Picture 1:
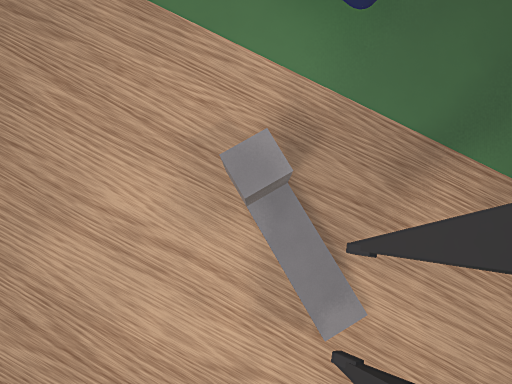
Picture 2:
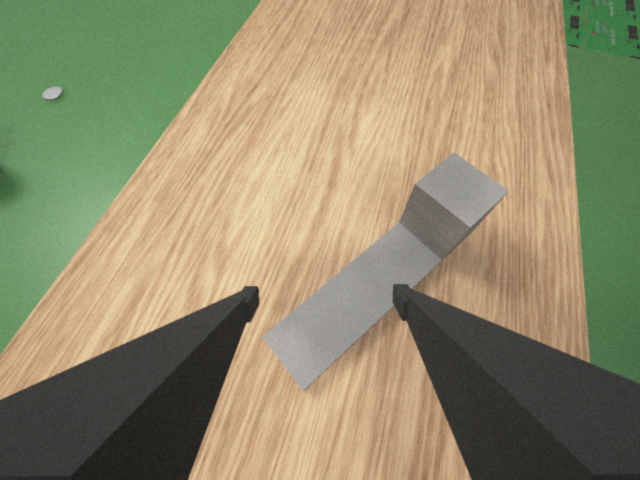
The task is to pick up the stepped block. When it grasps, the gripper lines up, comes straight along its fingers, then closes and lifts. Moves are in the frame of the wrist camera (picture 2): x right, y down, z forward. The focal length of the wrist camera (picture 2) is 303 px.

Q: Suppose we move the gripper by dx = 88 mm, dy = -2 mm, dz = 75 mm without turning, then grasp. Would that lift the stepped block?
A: No.

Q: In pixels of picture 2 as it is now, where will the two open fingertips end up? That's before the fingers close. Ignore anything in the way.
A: (409, 272) and (494, 271)

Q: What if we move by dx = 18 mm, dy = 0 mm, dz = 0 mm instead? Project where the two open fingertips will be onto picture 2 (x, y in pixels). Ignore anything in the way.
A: (300, 295) and (433, 293)

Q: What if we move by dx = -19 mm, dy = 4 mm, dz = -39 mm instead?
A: (171, 331) and (360, 329)

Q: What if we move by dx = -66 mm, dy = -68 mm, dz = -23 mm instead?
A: (65, 119) and (224, 116)

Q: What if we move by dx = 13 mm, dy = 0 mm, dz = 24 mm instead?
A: (294, 286) and (407, 285)

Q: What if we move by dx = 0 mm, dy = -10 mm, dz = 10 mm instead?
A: (263, 269) and (387, 267)

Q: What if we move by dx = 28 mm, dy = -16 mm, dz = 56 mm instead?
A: (322, 252) and (415, 251)

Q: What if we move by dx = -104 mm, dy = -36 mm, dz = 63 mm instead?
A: (117, 221) and (206, 220)
